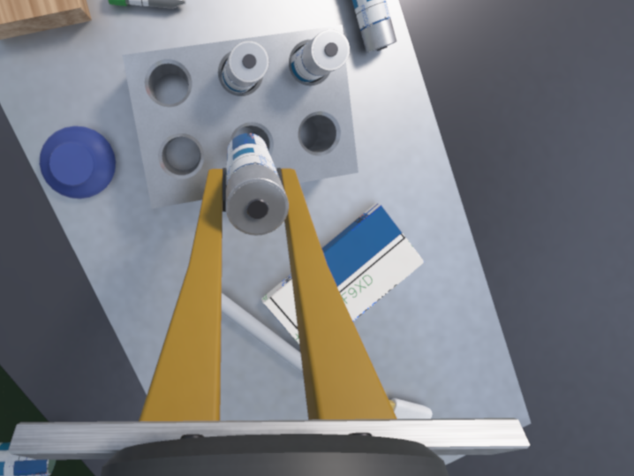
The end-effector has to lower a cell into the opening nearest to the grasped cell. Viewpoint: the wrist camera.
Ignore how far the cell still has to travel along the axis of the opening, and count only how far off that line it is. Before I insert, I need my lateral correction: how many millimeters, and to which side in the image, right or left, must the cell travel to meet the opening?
8 mm, right

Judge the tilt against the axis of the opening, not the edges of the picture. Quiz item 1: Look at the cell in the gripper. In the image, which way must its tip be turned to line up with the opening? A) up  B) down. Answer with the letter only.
B

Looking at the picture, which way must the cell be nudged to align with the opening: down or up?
Up

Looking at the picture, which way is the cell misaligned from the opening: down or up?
Down

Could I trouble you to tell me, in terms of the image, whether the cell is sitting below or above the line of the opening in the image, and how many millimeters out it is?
Below, 3 mm

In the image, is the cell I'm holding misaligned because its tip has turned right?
Yes

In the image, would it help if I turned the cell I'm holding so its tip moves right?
No
